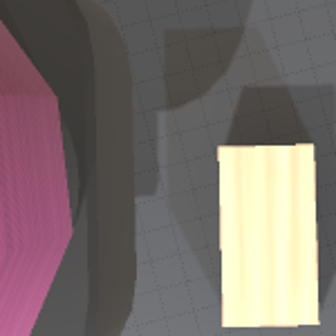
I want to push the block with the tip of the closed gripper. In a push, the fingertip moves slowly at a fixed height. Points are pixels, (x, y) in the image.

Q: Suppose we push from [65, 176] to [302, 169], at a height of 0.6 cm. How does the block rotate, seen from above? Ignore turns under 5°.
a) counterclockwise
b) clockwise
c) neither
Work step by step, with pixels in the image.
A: In the image, it goes mostly right.
The center of mass is at [270, 233].
The push's line passes above the center of mass.
Pushing right, above the center of mass, turns it clockwise.
Answer: b
